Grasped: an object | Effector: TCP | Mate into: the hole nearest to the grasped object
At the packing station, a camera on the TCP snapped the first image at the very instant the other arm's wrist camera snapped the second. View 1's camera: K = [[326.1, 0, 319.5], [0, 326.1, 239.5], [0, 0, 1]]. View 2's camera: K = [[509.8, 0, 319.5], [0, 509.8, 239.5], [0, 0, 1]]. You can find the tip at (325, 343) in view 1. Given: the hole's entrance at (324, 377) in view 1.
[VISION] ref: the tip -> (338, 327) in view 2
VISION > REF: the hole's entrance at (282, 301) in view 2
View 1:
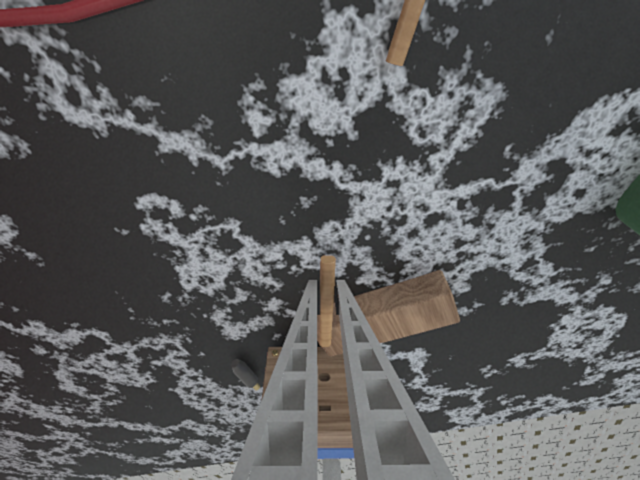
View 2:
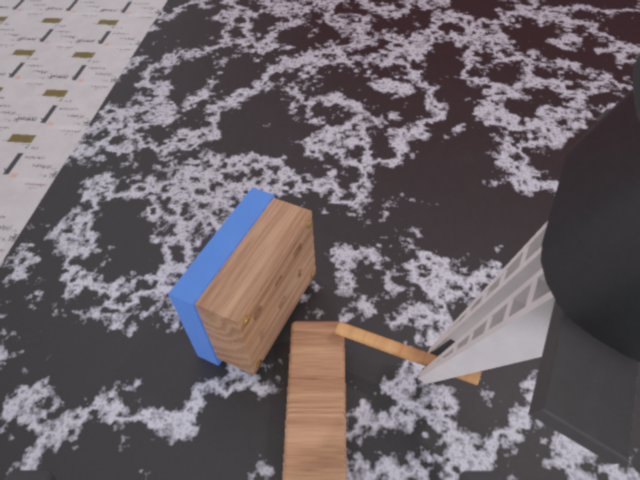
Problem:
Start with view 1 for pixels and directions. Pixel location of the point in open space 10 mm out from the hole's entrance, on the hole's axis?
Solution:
(324, 369)
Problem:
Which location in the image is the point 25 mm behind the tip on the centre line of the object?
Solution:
(325, 321)
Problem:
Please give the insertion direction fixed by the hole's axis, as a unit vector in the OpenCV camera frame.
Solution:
[-0.01, 0.79, 0.62]
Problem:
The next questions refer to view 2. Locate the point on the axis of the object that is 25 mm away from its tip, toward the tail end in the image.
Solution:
(380, 343)
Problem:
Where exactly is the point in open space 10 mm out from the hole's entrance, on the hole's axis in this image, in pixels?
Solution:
(297, 308)
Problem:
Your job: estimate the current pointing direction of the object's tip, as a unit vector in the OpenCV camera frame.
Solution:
[-0.89, -0.26, 0.37]
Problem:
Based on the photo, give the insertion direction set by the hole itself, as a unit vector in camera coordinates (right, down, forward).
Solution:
[-0.90, -0.32, 0.30]
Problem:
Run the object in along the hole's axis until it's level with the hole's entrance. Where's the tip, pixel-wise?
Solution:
(282, 304)
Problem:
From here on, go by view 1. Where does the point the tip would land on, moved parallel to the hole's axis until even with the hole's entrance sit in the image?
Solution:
(324, 373)
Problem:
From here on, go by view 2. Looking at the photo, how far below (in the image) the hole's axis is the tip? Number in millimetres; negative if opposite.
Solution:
1.4
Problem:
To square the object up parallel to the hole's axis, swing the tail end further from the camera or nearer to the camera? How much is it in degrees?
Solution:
5° further
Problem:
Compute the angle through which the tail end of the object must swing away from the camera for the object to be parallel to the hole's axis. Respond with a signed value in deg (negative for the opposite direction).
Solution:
5
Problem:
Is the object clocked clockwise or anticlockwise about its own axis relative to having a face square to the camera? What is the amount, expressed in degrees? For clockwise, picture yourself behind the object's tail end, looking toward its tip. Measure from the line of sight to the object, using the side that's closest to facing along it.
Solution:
Can't tell exactly from this view: somewhere between 38° clockwise and 3° clockwise. A closer look or another angle would help.
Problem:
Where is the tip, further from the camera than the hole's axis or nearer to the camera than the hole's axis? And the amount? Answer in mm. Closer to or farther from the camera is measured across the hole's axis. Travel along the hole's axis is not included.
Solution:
2.7 mm further
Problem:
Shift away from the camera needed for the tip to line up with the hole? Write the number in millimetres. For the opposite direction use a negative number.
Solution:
-2.7
